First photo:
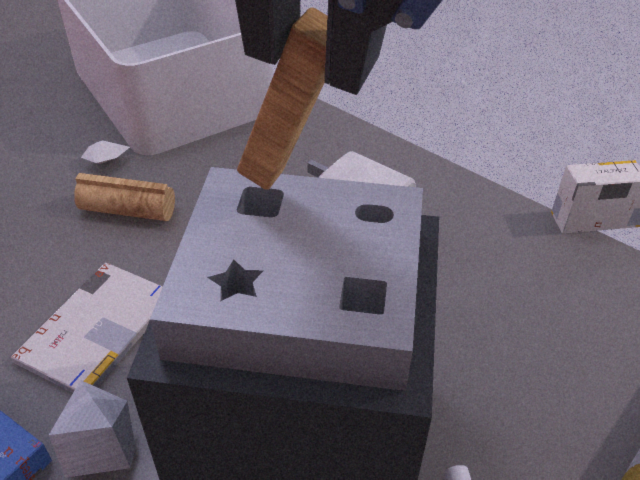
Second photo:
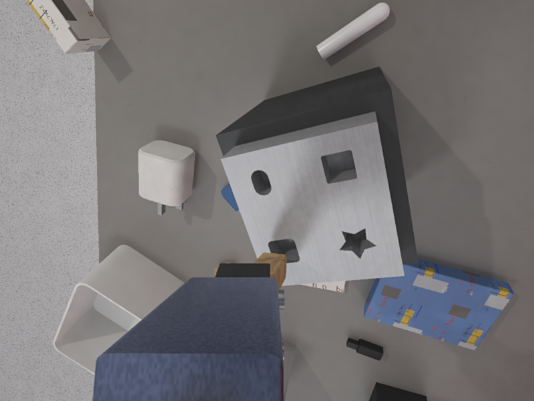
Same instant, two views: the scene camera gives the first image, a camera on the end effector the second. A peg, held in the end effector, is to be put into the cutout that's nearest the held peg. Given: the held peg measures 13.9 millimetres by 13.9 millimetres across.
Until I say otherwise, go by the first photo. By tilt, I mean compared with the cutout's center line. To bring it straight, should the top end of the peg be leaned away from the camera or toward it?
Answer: Lean it 12 degrees away from the camera.

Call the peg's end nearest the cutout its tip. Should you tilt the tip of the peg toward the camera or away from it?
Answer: toward

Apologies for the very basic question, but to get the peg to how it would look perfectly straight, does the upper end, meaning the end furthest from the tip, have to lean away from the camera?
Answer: Yes

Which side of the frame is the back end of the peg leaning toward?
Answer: Right

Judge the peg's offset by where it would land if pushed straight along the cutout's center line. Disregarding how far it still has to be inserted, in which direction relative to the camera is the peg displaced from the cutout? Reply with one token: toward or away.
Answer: away

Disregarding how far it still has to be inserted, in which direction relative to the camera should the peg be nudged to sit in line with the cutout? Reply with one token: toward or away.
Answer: toward

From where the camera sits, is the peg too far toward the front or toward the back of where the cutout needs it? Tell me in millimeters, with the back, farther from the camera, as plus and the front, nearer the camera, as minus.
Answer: +3 mm

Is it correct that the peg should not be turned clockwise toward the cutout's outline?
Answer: Yes

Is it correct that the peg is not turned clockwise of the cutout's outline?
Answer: No
